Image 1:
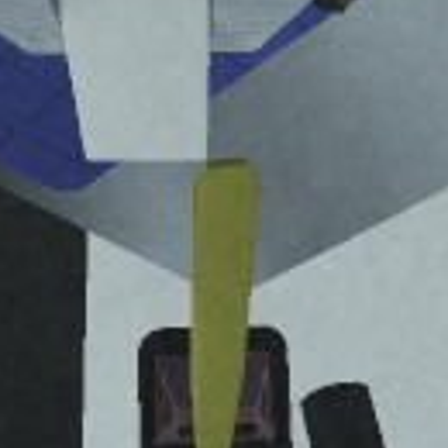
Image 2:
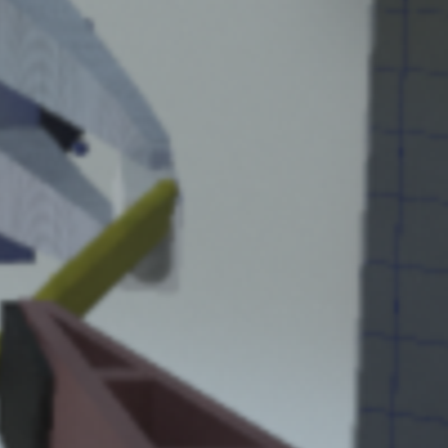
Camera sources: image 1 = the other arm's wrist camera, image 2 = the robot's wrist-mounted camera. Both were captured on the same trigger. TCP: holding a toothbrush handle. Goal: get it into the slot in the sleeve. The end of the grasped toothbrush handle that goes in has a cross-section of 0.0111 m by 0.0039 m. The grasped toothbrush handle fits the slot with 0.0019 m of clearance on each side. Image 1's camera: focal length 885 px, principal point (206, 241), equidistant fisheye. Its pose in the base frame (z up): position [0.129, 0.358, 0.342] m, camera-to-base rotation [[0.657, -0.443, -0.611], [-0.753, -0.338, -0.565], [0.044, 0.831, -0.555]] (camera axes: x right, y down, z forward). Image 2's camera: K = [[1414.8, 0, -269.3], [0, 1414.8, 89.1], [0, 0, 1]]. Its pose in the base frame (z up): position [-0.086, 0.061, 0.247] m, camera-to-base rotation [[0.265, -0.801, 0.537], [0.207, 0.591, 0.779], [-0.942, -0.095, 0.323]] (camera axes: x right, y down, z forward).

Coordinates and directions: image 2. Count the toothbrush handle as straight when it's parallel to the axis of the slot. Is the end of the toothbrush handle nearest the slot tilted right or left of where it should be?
right
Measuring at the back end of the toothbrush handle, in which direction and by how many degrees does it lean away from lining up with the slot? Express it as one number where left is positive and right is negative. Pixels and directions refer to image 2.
+20°
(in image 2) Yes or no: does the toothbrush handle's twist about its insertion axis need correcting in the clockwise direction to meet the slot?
No
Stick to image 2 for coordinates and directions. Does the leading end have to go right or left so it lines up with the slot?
Left
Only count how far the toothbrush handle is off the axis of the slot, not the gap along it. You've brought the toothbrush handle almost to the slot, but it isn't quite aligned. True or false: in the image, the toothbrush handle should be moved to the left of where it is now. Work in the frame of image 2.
True
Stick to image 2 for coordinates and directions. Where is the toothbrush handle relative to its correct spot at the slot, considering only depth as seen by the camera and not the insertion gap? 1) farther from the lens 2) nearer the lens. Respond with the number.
2
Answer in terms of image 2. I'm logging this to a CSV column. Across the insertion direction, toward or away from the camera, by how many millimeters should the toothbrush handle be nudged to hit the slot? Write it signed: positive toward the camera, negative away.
-11.8
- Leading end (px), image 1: (227, 162)
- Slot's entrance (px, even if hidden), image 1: (147, 130)
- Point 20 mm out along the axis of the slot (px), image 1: (152, 198)
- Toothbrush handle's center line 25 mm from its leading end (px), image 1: (222, 273)
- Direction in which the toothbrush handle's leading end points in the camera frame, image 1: [0.02, -0.74, -0.67]
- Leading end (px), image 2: (170, 201)
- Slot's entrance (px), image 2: (151, 246)
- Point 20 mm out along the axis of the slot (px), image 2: (157, 285)
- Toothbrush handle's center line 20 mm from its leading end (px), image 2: (132, 236)
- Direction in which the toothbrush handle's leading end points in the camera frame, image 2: [0.55, -0.22, 0.80]
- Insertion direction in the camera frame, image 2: [0.23, -0.23, 0.95]
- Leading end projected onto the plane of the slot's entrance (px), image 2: (165, 181)
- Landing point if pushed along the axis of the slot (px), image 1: (230, 120)
